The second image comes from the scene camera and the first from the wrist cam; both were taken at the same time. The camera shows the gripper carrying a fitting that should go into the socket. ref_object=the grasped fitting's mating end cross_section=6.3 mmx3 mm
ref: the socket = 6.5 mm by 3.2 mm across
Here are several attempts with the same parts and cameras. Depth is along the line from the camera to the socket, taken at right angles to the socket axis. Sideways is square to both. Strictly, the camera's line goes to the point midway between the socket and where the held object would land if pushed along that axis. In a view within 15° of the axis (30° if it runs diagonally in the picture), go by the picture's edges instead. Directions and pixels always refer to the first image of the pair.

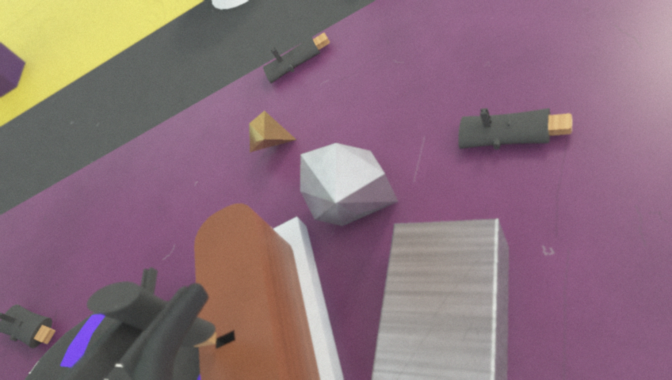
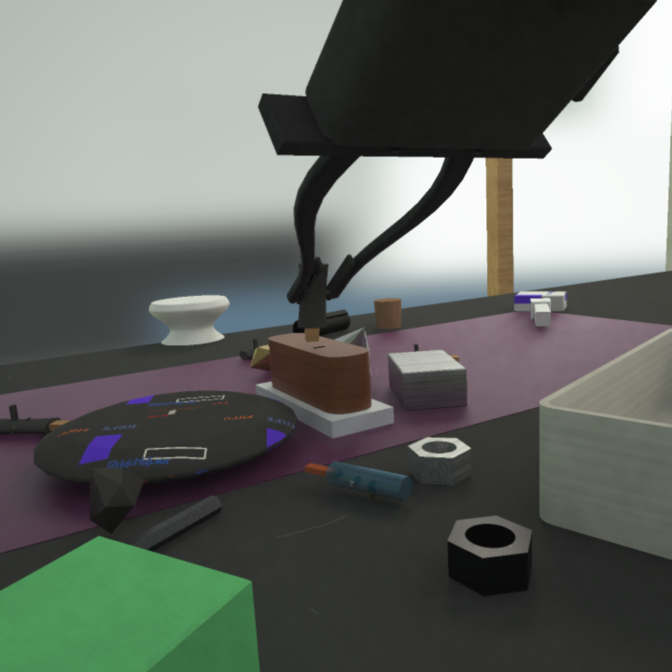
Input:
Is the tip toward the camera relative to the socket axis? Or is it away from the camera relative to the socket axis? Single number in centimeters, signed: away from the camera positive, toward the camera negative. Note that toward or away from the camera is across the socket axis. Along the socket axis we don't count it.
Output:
0.26
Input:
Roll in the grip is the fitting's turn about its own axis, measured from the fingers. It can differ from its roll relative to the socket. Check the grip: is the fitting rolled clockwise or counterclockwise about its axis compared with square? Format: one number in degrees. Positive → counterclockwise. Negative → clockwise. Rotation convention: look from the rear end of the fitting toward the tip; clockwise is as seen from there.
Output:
-13.2
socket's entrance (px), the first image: [225, 339]
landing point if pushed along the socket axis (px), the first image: [214, 344]

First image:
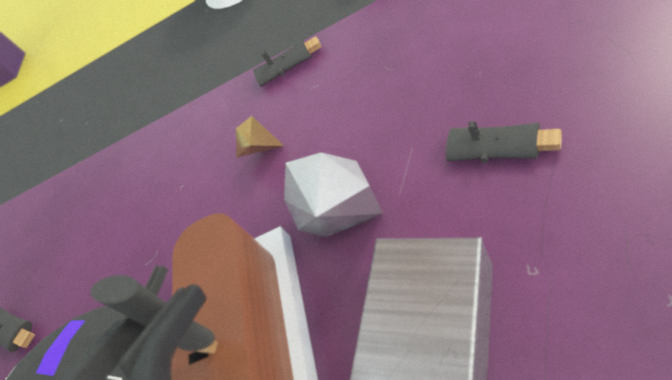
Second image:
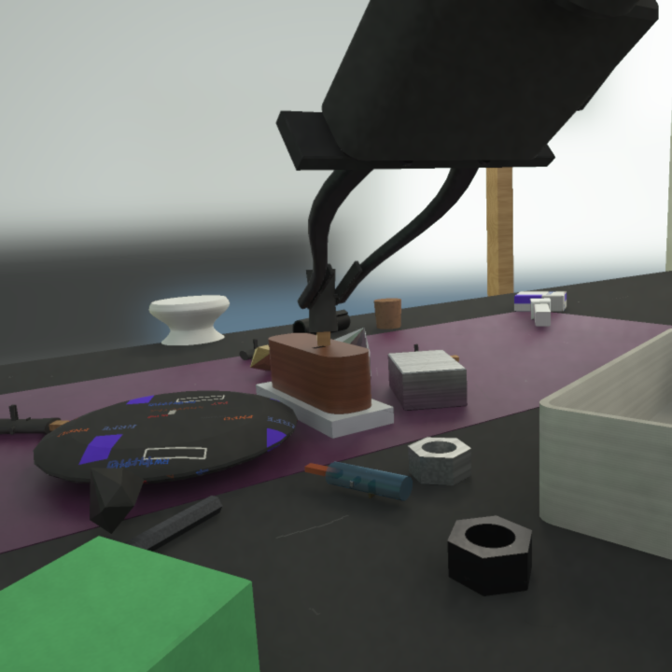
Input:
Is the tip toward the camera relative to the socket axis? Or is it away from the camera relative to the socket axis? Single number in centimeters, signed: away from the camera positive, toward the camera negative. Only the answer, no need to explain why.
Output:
-0.19
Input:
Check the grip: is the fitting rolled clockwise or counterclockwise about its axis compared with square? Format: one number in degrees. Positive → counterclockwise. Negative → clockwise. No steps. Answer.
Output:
-26.5
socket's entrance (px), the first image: [198, 355]
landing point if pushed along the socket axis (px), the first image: [208, 347]

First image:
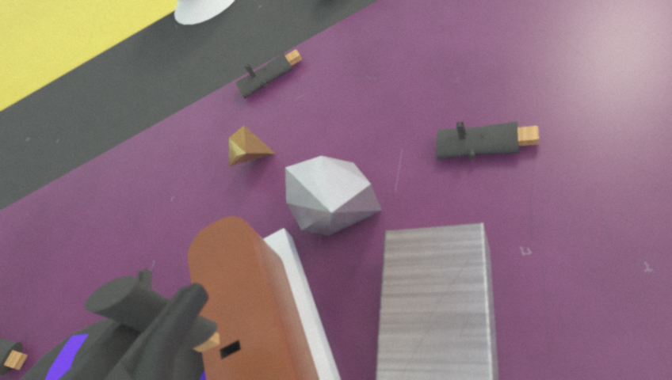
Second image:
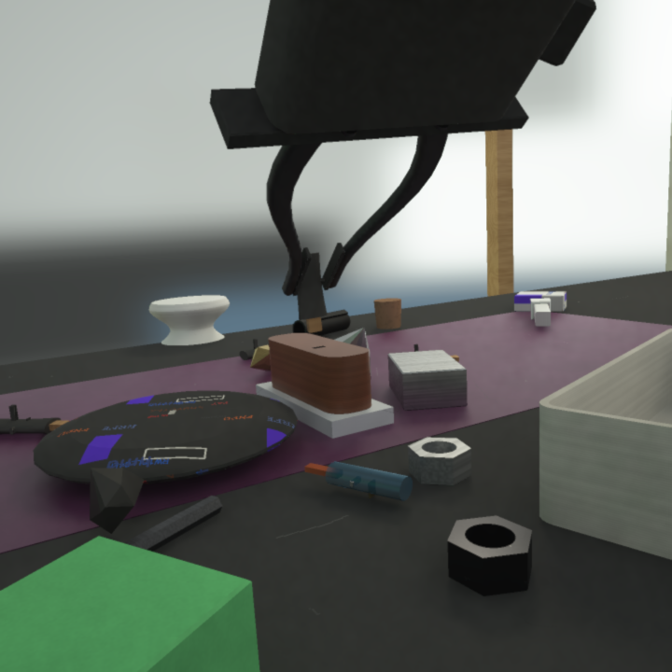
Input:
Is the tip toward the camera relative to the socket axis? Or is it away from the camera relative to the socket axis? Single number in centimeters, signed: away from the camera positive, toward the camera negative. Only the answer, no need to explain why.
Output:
0.09
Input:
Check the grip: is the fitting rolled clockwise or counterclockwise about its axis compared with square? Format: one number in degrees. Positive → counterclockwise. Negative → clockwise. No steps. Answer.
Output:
-2.7
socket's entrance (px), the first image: [230, 349]
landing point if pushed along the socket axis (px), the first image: [225, 352]

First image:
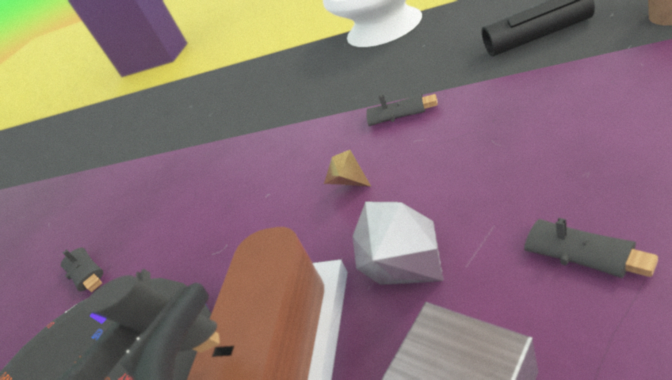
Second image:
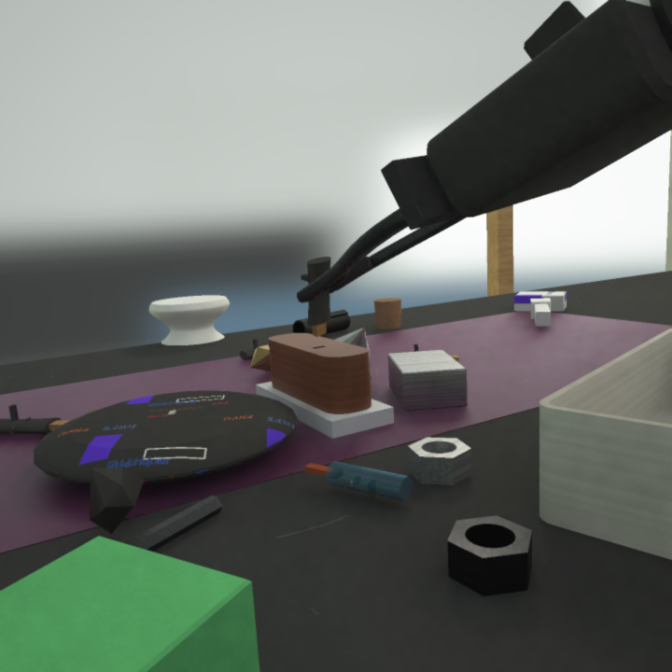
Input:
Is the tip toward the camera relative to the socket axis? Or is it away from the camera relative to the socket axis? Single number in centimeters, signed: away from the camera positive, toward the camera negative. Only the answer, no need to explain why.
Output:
-0.08
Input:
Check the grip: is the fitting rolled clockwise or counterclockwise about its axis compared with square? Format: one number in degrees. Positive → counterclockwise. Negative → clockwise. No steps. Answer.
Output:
0.0
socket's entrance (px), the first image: [223, 351]
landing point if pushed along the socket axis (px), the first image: [221, 355]
